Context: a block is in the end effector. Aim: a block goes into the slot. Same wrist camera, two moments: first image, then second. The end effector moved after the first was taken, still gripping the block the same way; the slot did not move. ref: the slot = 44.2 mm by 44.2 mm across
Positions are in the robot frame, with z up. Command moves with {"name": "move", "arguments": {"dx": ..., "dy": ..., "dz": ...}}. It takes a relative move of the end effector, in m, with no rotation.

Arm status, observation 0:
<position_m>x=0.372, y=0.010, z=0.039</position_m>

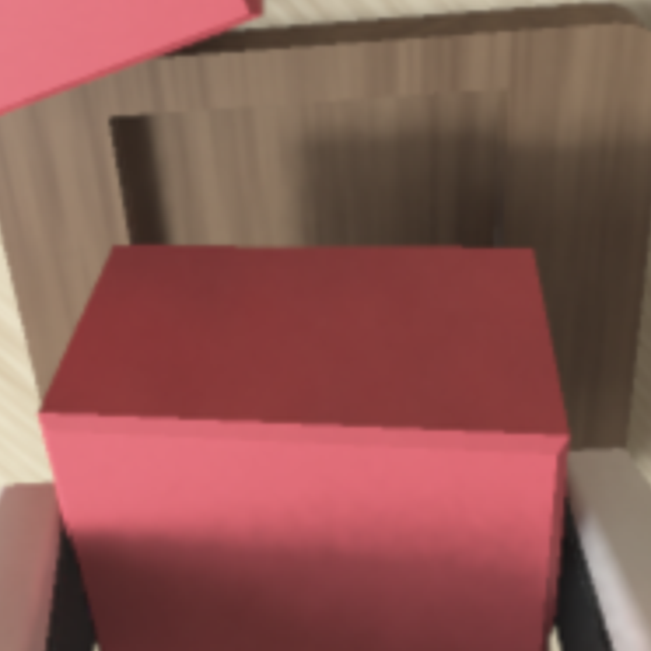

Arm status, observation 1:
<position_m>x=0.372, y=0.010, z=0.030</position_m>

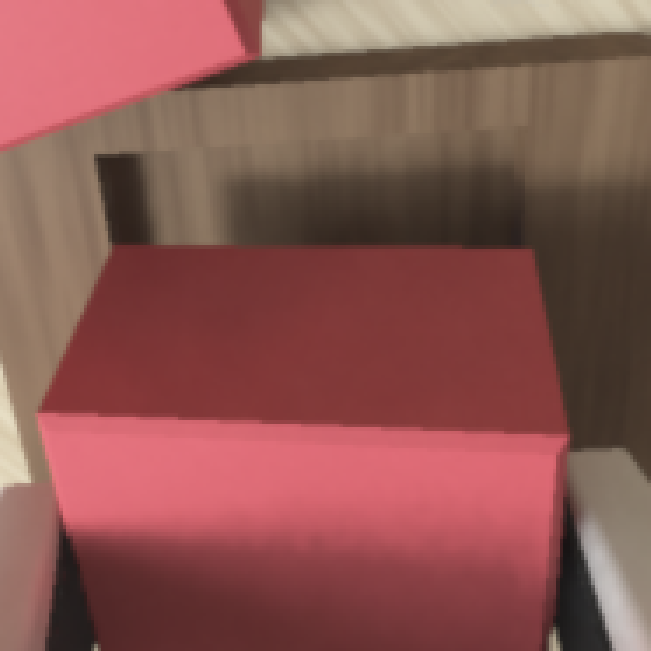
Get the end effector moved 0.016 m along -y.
{"name": "move", "arguments": {"dx": 0.000, "dy": -0.016, "dz": 0.000}}
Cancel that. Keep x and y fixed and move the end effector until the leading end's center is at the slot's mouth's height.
{"name": "move", "arguments": {"dx": 0.000, "dy": 0.000, "dz": -0.008}}
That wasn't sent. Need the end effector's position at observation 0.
x=0.372, y=0.010, z=0.039
